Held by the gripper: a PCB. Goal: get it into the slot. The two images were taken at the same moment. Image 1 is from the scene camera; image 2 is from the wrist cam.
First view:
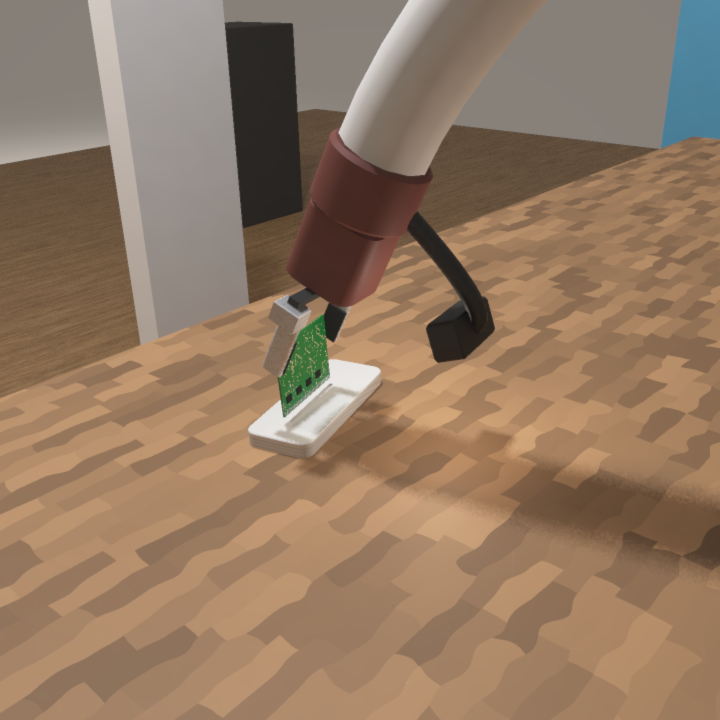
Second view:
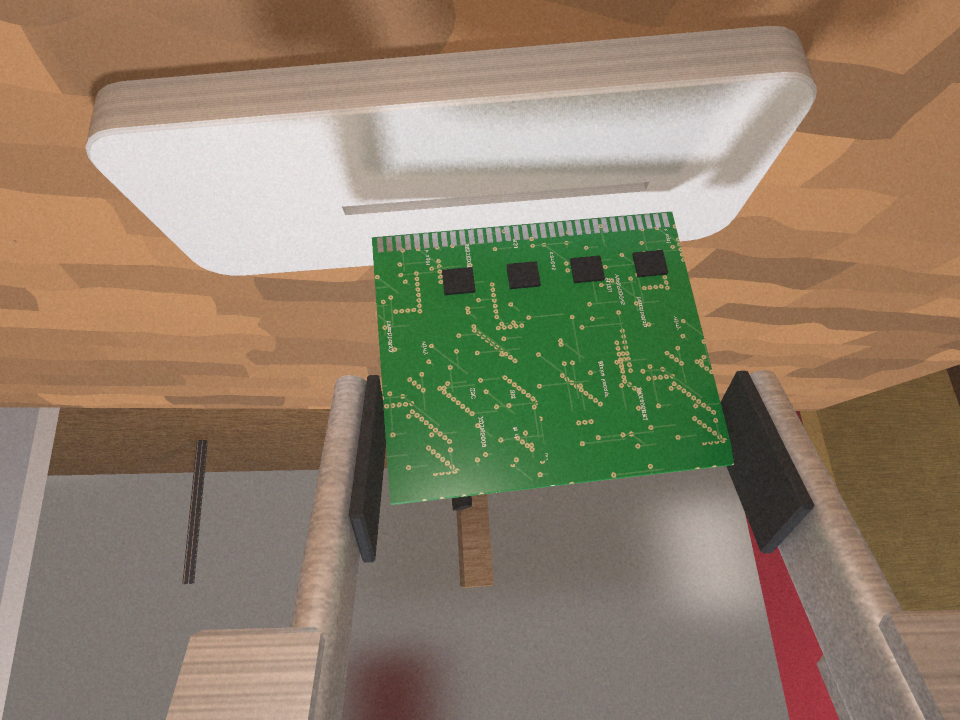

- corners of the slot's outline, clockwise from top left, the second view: (341, 206), (649, 181), (645, 191), (345, 215)
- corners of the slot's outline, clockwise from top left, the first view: (288, 421), (329, 383), (333, 383), (292, 422)
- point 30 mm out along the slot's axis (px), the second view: (505, 319)
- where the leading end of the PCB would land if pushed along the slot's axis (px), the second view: (520, 197)
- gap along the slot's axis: 7.5 mm
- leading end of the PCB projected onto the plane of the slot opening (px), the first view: (308, 405)
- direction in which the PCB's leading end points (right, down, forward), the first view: [0.08, 0.89, 0.46]
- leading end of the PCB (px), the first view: (307, 396)

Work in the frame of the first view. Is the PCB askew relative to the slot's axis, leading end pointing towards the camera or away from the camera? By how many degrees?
away, 2 degrees

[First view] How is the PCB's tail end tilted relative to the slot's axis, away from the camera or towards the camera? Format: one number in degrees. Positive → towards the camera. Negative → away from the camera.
2
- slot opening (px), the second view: (494, 198)
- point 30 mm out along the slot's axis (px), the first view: (310, 368)
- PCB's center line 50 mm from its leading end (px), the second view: (559, 446)
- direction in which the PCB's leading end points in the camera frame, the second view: [-0.12, -0.95, 0.29]
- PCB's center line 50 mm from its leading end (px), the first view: (300, 340)
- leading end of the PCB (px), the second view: (524, 225)
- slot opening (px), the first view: (311, 401)

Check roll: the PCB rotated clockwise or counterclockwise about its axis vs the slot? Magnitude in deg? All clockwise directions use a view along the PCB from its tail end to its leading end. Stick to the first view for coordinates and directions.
clockwise, 4 degrees

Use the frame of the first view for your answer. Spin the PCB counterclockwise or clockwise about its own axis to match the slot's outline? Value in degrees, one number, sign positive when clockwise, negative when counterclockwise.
-4

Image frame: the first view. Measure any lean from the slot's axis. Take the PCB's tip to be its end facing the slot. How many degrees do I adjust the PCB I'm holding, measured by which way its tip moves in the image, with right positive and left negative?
-3°

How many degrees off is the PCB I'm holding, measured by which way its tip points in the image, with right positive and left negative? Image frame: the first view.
3°

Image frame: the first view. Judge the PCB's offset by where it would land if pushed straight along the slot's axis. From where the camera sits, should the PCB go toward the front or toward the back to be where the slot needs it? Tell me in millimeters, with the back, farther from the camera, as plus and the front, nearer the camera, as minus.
+5.1 mm

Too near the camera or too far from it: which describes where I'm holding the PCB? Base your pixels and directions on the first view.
Too near the camera.

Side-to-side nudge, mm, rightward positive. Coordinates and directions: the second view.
-6.0 mm

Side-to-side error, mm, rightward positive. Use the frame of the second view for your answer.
6.0 mm

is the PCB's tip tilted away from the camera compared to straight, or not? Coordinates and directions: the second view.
no

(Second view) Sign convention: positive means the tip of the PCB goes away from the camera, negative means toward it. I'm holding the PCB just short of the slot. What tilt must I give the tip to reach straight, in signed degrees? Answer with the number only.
2
